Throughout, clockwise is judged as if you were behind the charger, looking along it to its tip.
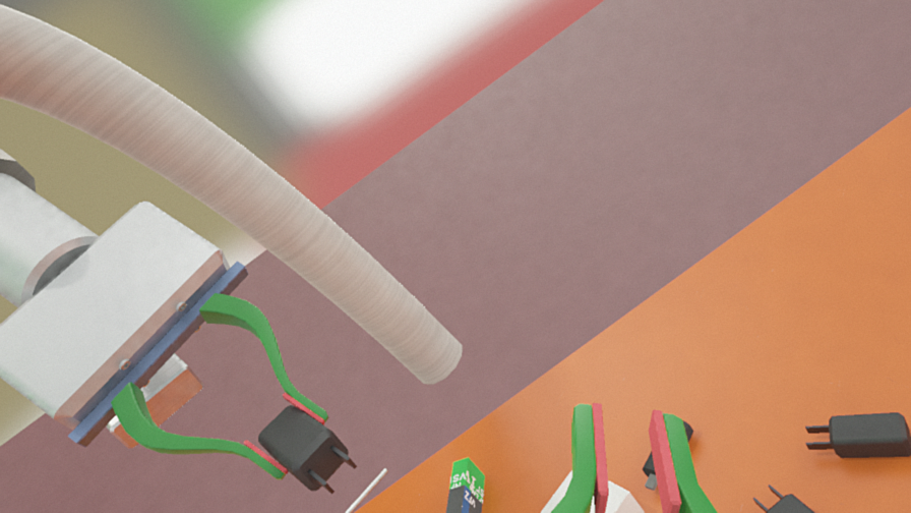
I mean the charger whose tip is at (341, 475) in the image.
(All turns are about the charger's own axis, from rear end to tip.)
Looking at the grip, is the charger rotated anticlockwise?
Yes

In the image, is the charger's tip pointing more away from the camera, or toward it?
Toward
